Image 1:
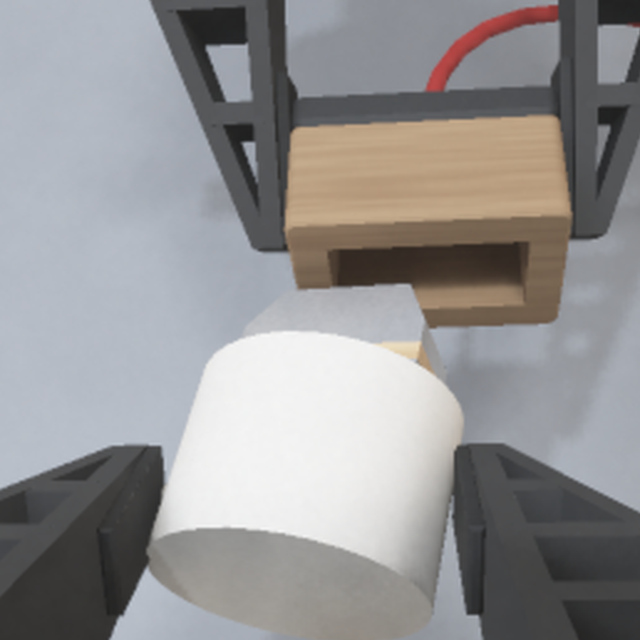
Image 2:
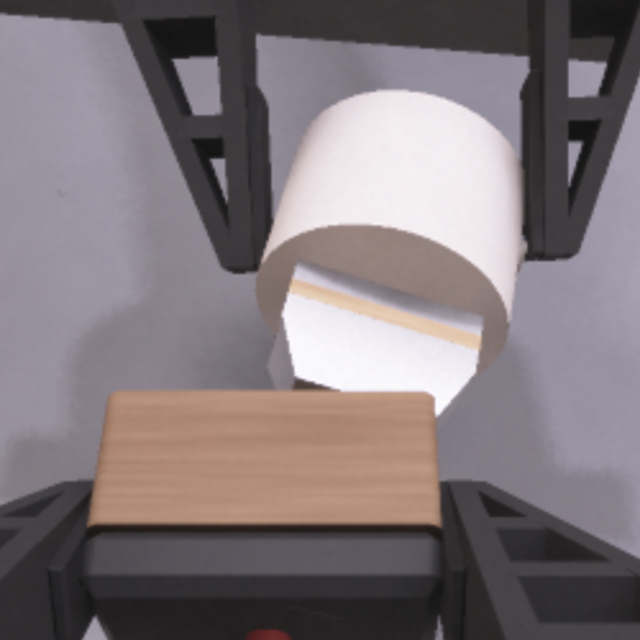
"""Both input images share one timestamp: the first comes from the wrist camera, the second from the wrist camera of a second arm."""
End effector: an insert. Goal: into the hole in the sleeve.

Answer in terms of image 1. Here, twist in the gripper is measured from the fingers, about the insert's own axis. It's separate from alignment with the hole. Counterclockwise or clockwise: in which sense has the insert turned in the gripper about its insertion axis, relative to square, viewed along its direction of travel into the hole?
Counterclockwise
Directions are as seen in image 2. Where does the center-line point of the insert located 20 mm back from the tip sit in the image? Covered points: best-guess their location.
(386, 290)
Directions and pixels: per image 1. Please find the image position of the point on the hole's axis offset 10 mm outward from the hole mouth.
(430, 340)
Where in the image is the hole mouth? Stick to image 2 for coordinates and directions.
(277, 447)
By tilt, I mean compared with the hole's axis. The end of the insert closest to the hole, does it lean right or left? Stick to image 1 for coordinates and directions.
It leans right.
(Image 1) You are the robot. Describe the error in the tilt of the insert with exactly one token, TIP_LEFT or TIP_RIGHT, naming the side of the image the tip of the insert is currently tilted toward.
TIP_RIGHT
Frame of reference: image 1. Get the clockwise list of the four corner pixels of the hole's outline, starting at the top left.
(326, 249), (530, 241), (524, 304), (336, 312)
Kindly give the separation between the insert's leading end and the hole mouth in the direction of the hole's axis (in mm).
4
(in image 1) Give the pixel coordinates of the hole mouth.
(429, 278)
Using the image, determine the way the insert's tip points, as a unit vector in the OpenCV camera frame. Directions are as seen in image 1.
[0.18, -0.85, 0.49]
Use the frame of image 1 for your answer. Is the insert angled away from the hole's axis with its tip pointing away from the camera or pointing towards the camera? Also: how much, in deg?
0°
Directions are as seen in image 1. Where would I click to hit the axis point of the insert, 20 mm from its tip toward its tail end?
(324, 438)
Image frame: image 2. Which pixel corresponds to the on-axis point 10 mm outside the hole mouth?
(280, 378)
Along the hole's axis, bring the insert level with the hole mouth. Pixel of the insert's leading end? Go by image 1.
(357, 279)
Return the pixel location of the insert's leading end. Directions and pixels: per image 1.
(356, 306)
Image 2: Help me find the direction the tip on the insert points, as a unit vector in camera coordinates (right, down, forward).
[-0.18, 0.83, -0.53]
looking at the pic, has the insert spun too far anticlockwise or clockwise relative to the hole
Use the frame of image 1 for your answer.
anticlockwise
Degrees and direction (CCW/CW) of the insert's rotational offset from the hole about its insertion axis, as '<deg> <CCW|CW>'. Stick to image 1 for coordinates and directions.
14 CCW
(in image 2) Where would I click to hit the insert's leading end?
(358, 415)
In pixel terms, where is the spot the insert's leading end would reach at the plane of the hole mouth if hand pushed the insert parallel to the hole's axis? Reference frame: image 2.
(358, 445)
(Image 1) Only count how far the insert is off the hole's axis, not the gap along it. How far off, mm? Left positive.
9 mm
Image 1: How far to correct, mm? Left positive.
-9 mm
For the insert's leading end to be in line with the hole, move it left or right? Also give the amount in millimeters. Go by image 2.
9 mm left
